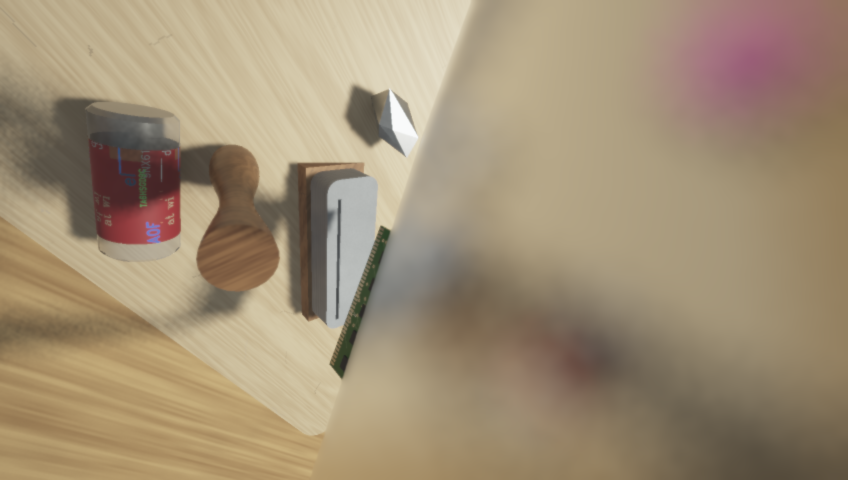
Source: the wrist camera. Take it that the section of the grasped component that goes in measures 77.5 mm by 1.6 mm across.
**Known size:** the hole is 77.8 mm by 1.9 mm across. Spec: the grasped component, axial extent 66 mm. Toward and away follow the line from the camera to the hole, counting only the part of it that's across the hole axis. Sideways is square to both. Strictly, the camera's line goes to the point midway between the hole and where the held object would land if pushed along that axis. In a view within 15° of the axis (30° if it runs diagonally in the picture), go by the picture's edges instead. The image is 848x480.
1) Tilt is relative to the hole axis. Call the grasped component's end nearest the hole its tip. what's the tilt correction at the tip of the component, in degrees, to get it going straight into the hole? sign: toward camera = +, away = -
+6°

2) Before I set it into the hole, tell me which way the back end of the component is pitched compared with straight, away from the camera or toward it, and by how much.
Toward the camera by 6°

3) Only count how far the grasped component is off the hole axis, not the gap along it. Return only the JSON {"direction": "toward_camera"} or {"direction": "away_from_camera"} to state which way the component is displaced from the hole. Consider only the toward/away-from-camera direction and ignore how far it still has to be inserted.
{"direction": "toward_camera"}

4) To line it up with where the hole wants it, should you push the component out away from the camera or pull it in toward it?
Push out

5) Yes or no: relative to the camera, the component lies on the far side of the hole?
No

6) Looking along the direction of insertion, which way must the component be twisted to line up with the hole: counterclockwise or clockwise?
counterclockwise

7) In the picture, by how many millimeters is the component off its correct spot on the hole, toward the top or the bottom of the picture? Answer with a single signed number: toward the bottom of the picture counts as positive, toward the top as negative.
+7.6 mm

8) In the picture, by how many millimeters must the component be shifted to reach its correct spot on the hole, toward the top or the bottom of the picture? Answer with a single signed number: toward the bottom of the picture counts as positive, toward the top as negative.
-7.6 mm

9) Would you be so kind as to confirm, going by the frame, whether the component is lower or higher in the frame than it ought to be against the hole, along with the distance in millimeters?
Lower, 7.6 mm
